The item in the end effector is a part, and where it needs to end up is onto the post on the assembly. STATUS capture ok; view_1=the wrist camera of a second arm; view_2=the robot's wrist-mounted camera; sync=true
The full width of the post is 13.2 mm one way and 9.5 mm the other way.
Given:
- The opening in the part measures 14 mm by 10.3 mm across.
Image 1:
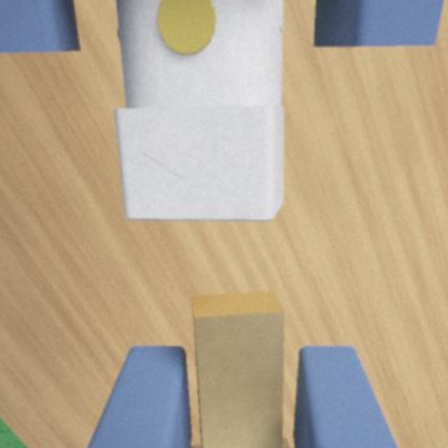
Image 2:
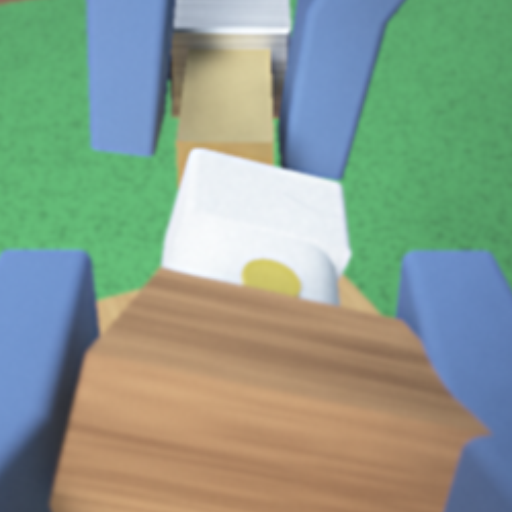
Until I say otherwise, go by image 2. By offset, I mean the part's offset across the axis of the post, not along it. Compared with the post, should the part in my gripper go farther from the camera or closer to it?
It should go farther from the camera.
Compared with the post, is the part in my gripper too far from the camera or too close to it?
It's too close to the camera.
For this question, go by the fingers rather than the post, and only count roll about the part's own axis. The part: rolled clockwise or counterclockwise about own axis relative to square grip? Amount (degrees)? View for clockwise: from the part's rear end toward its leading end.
Clockwise, 15.8 degrees
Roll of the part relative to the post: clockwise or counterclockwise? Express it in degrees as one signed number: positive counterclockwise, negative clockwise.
-15.8
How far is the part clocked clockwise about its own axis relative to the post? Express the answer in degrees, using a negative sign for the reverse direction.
15.8
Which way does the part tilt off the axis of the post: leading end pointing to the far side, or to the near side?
Near side
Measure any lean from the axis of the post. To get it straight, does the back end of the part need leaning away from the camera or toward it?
Toward the camera
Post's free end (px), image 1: (236, 303)
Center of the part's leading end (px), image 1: (209, 211)
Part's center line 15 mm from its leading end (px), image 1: (203, 87)
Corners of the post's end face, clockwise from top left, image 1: (191, 295), (273, 290), (284, 311), (194, 317)
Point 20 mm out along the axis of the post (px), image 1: (232, 163)
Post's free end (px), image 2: (225, 172)
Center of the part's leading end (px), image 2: (251, 214)
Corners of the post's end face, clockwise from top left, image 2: (176, 141), (273, 142), (272, 201), (179, 200)
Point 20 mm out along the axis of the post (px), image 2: (222, 258)
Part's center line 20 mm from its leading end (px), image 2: (250, 324)
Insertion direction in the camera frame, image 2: [0.00, -0.61, 0.79]
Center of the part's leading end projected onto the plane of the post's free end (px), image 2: (251, 156)
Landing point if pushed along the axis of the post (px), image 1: (213, 310)
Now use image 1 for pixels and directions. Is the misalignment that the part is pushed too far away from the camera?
No
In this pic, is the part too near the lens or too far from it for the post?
Too near
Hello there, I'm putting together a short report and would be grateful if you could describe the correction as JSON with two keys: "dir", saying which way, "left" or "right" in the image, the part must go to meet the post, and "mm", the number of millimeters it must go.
{"dir": "right", "mm": 3.4}
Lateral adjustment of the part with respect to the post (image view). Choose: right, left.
Right
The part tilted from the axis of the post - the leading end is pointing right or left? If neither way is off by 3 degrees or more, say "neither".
neither
